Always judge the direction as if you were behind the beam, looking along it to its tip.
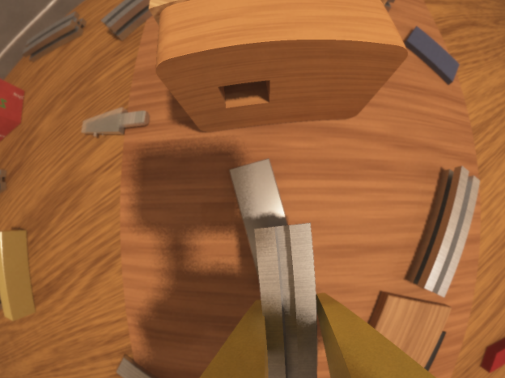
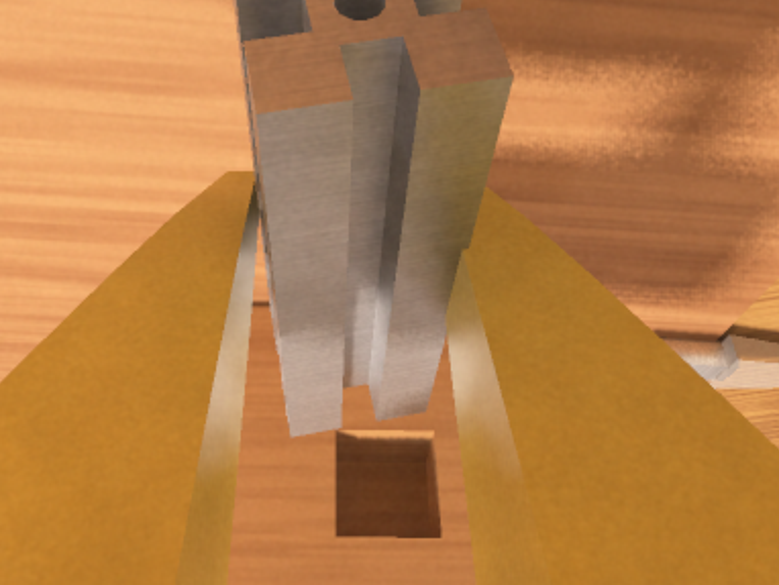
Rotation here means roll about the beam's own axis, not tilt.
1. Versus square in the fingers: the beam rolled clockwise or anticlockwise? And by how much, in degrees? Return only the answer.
Anticlockwise, 11 degrees
